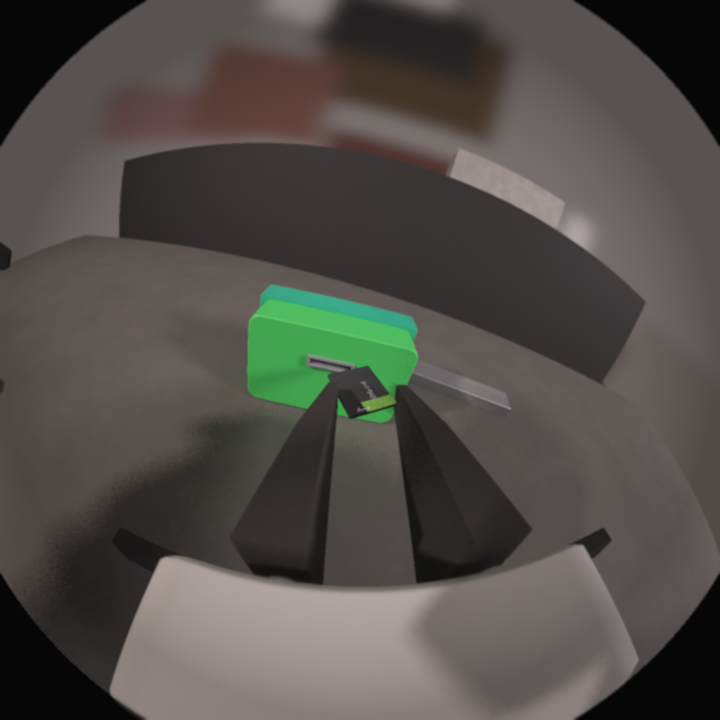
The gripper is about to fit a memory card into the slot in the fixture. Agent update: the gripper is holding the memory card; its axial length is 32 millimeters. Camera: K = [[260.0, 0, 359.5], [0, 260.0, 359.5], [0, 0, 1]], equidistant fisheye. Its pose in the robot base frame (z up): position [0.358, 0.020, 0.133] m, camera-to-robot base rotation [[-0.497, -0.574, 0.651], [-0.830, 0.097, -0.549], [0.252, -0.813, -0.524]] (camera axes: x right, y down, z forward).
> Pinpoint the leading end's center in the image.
[348, 371]
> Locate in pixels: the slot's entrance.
[330, 365]
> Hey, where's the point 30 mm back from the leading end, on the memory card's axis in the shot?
[372, 408]
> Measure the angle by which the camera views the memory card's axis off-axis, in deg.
44°
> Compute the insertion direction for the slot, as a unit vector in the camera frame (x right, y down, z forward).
[0.00, -0.54, 0.84]
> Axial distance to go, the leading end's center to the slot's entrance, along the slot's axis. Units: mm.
13.5 mm
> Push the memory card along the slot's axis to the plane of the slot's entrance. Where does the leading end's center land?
[349, 357]
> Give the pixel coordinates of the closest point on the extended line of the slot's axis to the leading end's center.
[327, 379]
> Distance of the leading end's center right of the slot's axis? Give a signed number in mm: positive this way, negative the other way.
10.6
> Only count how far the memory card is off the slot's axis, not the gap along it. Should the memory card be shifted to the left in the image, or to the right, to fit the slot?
It should be shifted to the left.
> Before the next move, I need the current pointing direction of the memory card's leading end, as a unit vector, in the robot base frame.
[0.99, -0.12, -0.04]
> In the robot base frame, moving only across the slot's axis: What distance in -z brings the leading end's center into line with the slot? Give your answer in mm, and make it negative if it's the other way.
8.3
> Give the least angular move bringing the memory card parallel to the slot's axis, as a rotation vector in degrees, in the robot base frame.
[-1, -2, -24]
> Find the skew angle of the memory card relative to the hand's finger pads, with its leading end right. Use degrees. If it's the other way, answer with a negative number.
-24
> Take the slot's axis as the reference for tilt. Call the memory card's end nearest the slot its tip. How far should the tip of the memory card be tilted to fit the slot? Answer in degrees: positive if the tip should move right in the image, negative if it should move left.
+24°
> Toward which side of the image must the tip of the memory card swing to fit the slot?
Right
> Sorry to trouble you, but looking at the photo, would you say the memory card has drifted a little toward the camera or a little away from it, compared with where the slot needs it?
toward
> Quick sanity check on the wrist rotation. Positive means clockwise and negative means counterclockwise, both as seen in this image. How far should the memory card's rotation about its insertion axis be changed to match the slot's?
12°
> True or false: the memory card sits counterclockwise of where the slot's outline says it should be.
True.
